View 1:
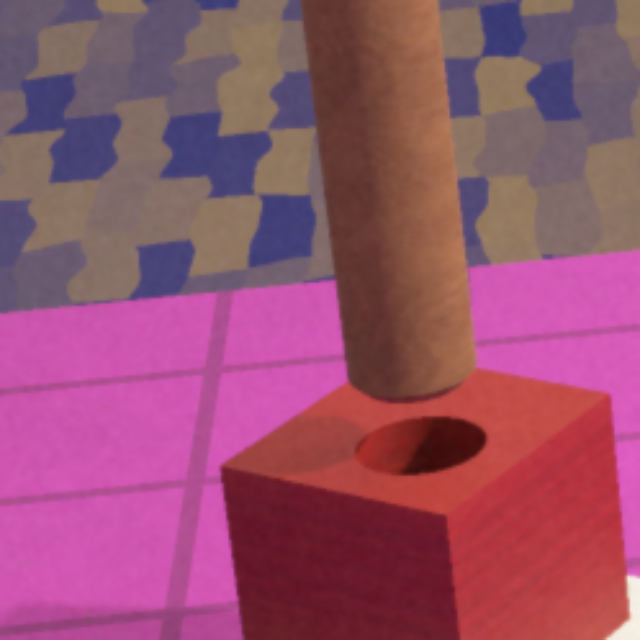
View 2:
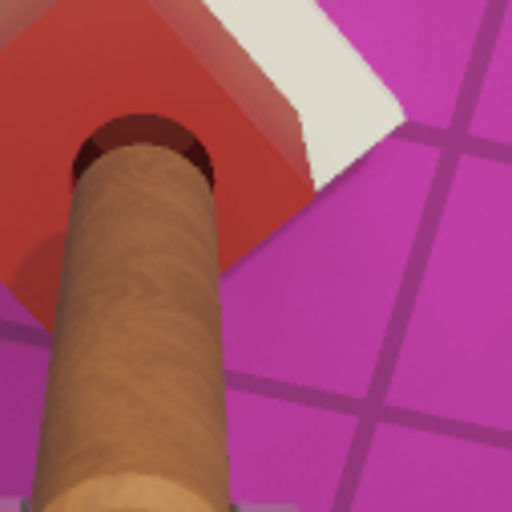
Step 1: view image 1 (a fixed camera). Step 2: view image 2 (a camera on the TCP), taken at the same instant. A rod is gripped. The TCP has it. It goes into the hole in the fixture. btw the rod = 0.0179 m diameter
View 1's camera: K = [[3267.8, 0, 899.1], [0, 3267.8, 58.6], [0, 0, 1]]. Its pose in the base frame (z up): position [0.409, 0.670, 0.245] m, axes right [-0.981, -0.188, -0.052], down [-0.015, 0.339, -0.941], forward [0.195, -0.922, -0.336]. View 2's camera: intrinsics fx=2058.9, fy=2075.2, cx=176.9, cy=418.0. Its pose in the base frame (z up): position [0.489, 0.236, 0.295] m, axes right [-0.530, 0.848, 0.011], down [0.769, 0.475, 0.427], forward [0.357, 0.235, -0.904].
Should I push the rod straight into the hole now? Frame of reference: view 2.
Yes. It's lined up and straight, so guide it straight in.
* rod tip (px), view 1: (413, 382)
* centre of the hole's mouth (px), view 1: (420, 445)
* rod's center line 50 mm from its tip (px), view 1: (373, 41)
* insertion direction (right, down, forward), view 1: [0.05, 0.94, 0.34]
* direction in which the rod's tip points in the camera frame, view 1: [0.06, 0.94, 0.33]
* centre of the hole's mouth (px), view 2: (142, 183)
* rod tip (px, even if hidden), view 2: (143, 209)
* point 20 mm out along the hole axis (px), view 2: (141, 238)
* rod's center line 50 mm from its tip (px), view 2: (136, 378)
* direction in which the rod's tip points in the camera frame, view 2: [0.00, -0.43, 0.90]
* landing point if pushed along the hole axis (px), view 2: (143, 183)
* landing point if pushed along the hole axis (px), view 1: (421, 445)
